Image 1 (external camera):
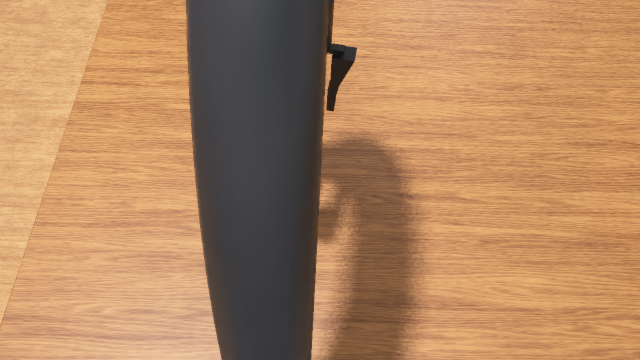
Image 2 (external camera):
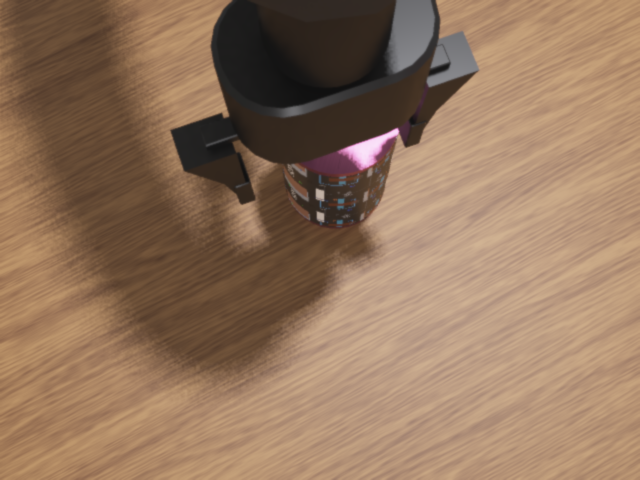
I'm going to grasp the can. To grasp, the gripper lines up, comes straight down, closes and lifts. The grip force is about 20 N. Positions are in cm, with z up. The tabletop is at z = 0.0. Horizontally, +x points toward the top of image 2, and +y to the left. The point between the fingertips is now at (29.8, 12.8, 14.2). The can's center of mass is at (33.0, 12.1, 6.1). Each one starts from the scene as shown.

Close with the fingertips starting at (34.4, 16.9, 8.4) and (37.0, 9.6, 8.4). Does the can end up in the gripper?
No

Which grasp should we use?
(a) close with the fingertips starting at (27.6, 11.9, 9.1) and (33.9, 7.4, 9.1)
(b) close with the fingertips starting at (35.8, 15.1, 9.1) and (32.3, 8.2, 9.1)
(b)

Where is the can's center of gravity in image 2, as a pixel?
(336, 150)

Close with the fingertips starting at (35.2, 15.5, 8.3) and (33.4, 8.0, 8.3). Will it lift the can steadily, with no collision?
Yes.

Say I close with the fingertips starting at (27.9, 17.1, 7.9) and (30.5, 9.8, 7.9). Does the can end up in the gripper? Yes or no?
No

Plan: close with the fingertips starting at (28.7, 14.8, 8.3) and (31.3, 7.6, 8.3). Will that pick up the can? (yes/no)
no

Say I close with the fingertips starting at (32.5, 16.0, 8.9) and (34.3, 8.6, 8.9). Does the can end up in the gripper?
Yes.

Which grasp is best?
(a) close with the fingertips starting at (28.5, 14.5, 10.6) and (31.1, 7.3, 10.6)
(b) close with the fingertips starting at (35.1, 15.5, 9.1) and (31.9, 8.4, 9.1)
(b)

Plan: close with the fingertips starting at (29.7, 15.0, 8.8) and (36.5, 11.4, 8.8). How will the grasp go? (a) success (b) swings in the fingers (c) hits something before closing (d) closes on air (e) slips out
a
